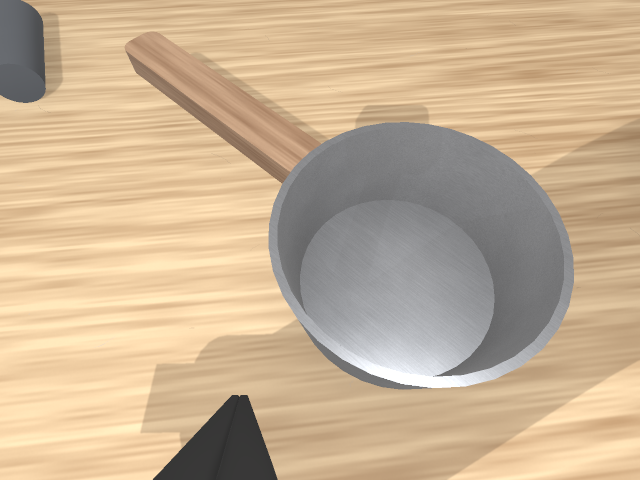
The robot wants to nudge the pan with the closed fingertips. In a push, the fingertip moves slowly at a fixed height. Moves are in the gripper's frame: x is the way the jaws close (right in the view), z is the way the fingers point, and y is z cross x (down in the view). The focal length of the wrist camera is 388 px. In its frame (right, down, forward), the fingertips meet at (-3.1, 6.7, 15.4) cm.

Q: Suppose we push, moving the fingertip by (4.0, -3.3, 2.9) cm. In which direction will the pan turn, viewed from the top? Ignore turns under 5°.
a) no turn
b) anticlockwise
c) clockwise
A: a
